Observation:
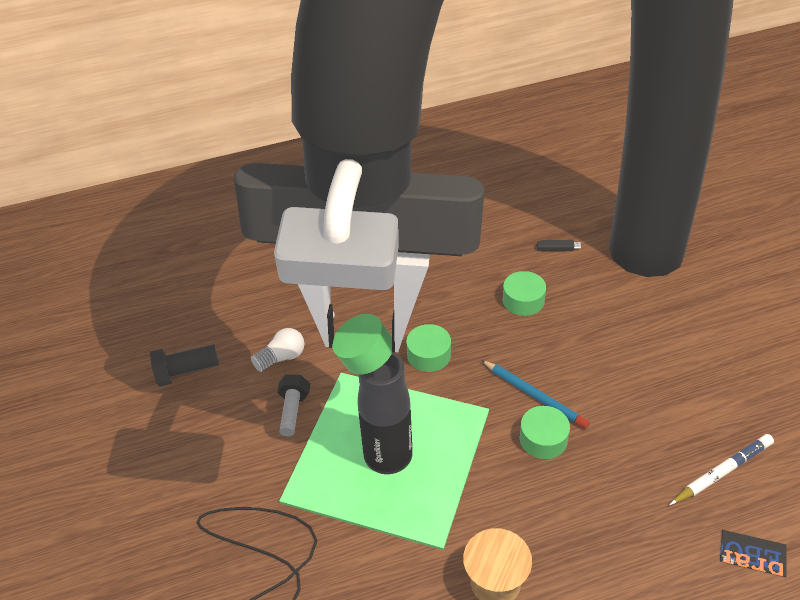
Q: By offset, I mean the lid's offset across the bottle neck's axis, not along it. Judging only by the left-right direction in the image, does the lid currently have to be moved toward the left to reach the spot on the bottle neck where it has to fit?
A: No
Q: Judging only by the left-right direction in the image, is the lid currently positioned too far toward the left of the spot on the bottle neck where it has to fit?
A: Yes
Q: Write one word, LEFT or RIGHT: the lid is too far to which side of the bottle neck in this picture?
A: LEFT
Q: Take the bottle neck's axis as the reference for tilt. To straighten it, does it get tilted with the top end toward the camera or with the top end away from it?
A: Top toward
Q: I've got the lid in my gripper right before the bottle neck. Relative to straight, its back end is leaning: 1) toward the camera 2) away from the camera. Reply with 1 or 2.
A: 2
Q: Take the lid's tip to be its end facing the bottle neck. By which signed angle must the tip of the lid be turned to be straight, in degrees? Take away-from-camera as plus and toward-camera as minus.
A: +4°
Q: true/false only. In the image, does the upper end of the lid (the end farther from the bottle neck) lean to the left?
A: true
